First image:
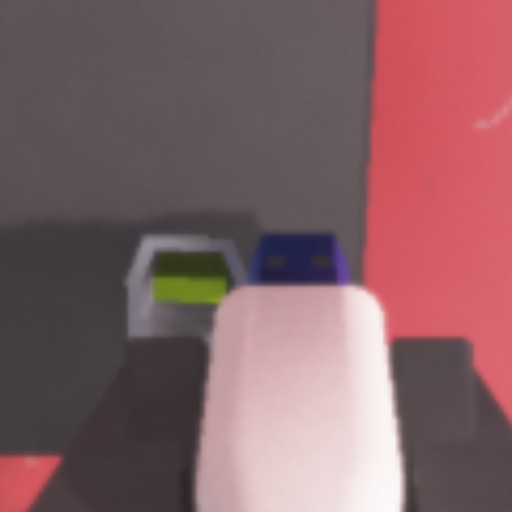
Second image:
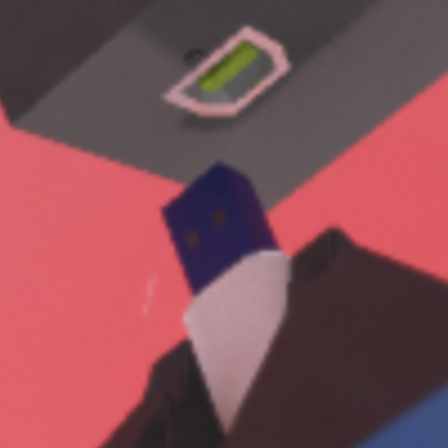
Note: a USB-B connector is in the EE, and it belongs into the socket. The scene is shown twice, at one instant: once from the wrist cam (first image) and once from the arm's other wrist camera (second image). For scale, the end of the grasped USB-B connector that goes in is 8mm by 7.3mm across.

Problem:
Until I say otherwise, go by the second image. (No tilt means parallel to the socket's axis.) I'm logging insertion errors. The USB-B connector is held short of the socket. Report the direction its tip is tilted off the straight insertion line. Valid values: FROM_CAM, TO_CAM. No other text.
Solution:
FROM_CAM
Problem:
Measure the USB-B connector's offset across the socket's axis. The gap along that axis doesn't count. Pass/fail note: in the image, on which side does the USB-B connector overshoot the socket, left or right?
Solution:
Left
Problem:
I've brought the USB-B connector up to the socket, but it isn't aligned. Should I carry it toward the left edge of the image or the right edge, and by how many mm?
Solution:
The right edge, 7 mm
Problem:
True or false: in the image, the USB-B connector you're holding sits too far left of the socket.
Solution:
True
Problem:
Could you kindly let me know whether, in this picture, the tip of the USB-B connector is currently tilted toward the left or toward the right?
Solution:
The tip is tilted toward the right.
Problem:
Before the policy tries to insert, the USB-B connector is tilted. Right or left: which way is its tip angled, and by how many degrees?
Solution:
Right, 4 degrees
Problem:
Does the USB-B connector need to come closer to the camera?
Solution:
Yes.
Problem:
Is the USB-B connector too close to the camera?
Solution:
No.
